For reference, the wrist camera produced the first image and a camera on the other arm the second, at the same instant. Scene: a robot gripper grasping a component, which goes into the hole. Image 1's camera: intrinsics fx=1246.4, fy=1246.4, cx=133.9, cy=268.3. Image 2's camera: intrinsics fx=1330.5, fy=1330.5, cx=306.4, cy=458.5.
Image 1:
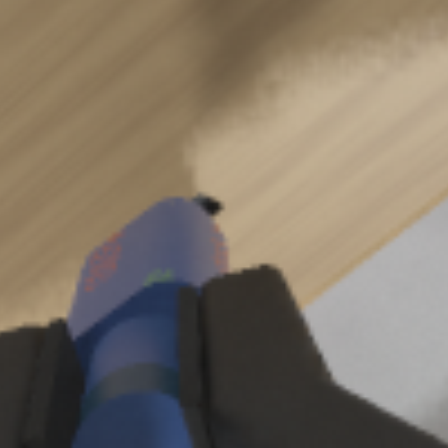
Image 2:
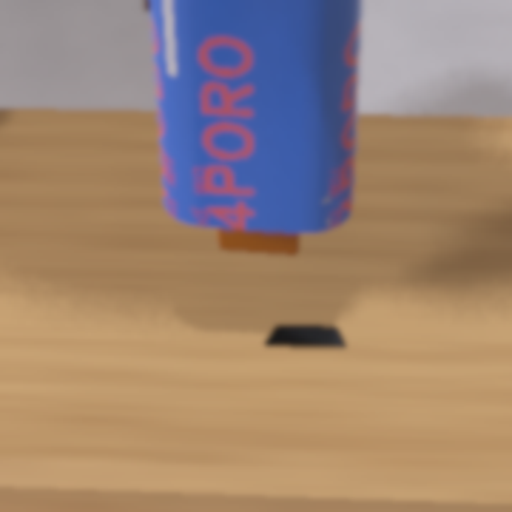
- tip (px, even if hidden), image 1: [155, 252]
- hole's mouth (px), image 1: [191, 217]
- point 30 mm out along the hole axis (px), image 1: [195, 302]
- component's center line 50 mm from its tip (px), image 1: [138, 410]
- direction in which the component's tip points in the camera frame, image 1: [0.05, -0.29, 0.96]
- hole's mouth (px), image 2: [305, 336]
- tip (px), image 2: [260, 244]
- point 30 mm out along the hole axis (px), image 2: [298, 73]
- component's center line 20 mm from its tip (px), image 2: [258, 54]
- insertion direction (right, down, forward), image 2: [0.02, 0.69, 0.72]
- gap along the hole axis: 10.0 mm
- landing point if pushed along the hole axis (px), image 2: [264, 322]
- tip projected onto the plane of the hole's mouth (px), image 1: [156, 227]

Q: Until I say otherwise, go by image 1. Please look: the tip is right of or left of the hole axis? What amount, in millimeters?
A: left, 4.7 mm

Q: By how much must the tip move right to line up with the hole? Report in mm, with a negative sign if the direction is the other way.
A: 4.7

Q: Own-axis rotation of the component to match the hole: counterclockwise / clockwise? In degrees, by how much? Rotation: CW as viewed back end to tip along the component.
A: counterclockwise, 2°

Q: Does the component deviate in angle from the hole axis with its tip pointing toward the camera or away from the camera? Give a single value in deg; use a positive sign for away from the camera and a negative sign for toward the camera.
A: 4

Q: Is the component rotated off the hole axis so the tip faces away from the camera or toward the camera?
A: away

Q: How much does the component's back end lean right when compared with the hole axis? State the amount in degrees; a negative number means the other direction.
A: -1

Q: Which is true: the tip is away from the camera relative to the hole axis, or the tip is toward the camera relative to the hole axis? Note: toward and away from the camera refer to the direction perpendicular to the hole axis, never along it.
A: away

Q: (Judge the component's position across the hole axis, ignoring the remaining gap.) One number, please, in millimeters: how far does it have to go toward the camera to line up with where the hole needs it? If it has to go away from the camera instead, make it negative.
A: +1.3 mm
